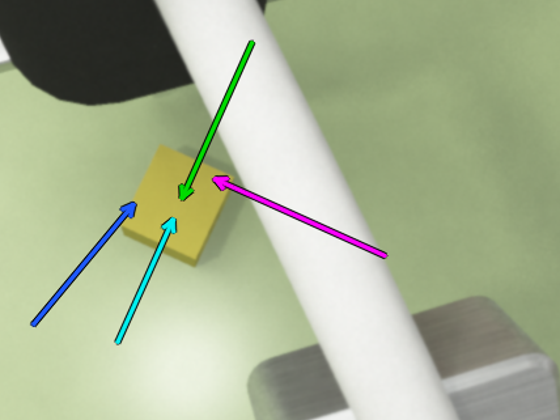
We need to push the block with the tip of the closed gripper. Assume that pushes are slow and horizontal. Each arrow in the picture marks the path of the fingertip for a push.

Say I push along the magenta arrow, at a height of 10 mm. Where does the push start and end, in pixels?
From (384, 255) to (215, 179)

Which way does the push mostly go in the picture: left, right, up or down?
left

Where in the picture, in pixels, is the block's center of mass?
(177, 206)

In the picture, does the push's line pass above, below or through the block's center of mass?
Above it

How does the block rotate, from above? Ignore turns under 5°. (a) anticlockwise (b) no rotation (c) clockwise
a
